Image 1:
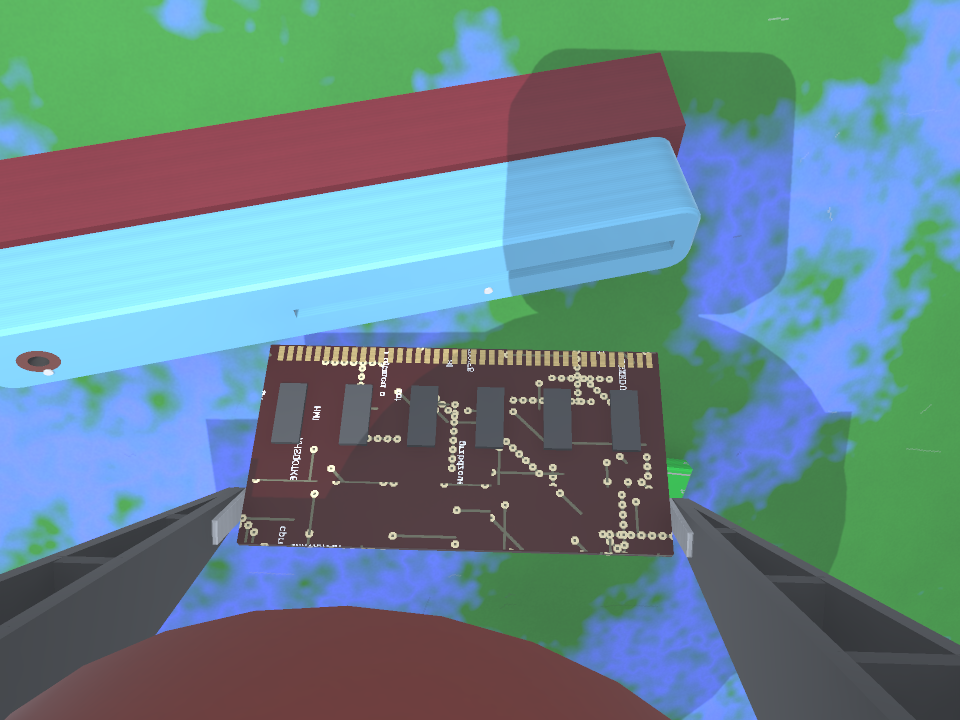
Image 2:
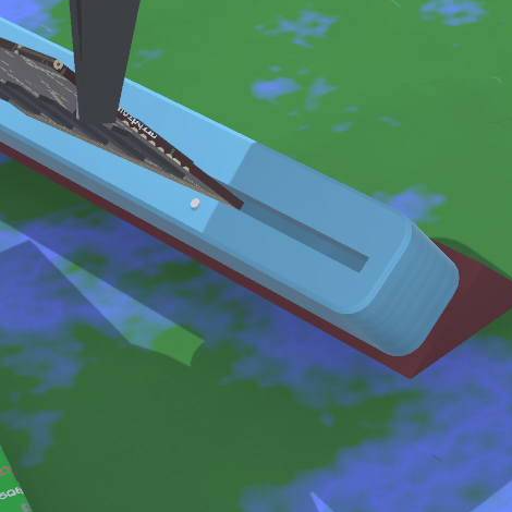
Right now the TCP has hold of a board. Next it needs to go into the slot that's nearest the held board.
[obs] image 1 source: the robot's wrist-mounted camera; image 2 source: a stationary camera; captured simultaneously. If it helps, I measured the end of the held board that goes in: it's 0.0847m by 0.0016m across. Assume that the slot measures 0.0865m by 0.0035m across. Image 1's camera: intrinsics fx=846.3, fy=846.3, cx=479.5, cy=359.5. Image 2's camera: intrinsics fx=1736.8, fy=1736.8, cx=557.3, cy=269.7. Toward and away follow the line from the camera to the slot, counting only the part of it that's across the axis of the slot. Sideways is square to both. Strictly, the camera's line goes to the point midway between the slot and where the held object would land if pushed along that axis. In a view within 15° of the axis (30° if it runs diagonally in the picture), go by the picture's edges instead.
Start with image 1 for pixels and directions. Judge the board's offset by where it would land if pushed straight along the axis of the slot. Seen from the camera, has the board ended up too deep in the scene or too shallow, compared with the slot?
Too deep

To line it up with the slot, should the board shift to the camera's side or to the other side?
the camera's side

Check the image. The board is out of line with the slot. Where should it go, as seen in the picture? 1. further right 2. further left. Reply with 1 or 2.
1

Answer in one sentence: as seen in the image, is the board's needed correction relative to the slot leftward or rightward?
Its needed correction is rightward.

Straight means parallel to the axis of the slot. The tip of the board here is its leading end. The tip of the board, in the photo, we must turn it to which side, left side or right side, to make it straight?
left

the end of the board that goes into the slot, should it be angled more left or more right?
left

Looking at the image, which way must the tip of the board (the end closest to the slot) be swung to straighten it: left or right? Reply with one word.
left
